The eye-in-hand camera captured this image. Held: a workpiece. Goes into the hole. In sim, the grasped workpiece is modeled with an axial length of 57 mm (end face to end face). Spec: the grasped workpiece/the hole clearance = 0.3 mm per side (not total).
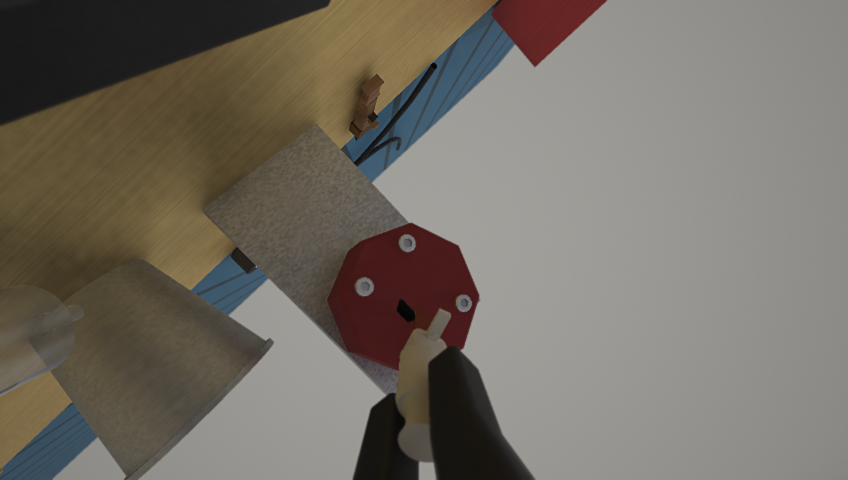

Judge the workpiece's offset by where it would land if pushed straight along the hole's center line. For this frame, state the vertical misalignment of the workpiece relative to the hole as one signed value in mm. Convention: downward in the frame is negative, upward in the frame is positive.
-3.0 mm
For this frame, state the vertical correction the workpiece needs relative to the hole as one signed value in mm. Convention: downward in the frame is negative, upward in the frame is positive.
+3.0 mm
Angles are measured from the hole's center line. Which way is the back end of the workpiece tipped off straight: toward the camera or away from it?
The back end is tipped toward the camera.
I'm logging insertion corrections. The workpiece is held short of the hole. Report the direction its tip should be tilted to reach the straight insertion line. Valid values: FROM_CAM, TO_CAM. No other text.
TO_CAM
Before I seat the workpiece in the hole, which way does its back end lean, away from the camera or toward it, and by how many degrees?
Toward the camera, by 25 degrees.
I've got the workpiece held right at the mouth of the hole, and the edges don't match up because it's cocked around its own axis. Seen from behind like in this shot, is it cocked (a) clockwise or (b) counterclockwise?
b
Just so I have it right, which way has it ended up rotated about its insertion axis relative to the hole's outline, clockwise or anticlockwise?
Anticlockwise
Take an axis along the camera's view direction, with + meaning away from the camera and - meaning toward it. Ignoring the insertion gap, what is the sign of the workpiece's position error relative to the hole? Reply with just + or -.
+
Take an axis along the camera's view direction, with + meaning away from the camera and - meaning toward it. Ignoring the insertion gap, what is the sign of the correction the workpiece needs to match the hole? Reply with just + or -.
-
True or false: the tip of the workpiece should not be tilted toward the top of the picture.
True
